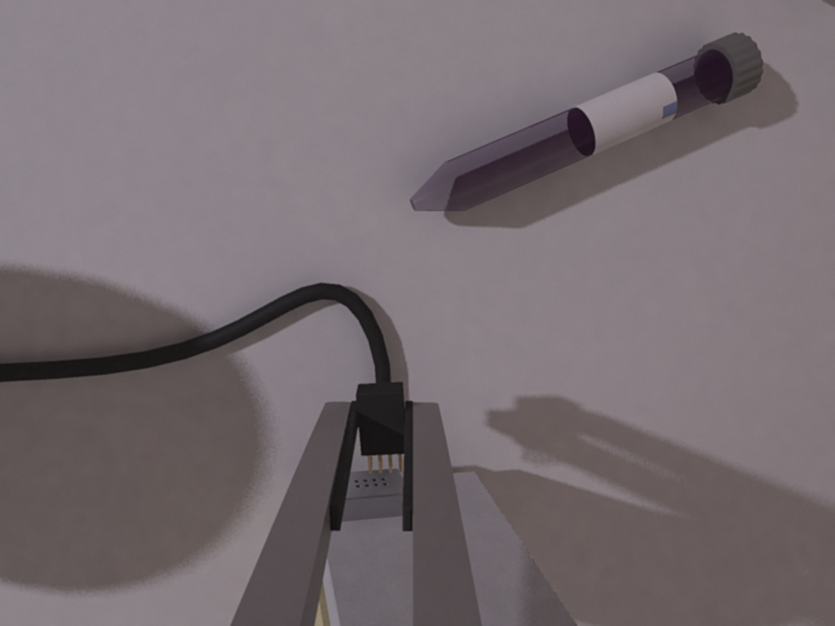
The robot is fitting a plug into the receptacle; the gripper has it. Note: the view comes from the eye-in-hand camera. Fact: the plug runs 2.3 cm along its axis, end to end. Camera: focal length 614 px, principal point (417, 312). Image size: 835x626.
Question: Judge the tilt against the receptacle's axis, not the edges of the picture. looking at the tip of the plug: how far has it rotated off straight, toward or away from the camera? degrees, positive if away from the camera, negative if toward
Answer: +3.5°

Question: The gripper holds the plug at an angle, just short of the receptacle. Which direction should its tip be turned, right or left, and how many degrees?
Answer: Left, 6.9 degrees

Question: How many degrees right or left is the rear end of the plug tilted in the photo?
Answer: 6.9° left.

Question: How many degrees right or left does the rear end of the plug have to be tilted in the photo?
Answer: 6.9° right.

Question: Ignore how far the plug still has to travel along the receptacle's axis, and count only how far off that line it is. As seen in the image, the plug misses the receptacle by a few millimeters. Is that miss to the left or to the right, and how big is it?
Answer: To the right, 3.7 mm

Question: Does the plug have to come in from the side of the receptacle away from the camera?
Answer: No

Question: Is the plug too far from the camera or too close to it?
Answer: Too close to the camera, by 12.6 mm.

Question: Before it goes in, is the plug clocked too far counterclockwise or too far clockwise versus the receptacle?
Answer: clockwise

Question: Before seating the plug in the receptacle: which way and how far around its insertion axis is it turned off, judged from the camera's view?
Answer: clockwise 14.6°
